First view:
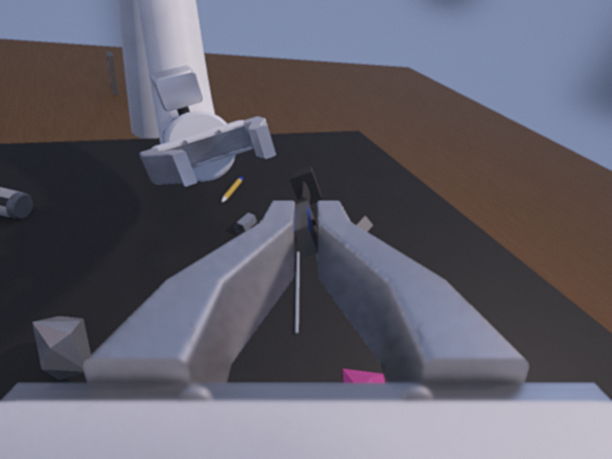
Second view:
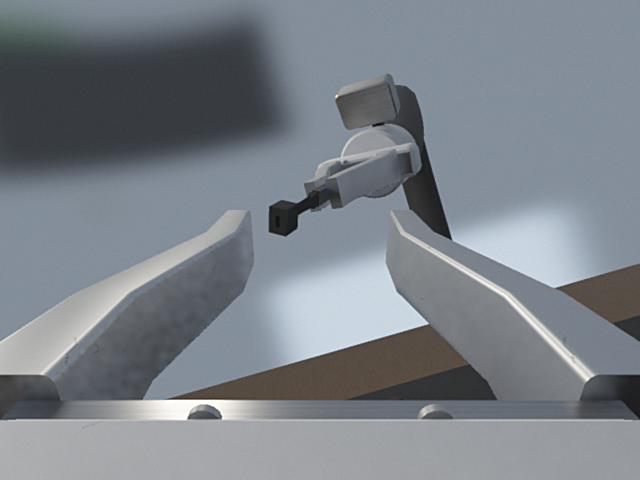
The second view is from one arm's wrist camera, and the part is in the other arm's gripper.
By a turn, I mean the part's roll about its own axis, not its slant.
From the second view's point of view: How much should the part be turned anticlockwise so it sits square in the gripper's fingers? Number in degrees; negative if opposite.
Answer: 19.7
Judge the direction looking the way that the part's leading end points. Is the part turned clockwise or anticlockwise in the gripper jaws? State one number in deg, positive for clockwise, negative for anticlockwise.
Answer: -19.7
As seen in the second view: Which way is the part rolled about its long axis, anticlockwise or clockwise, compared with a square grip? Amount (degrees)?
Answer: Clockwise, 19.7°
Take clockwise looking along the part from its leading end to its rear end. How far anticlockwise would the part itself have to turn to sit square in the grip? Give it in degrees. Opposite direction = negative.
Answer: 19.7
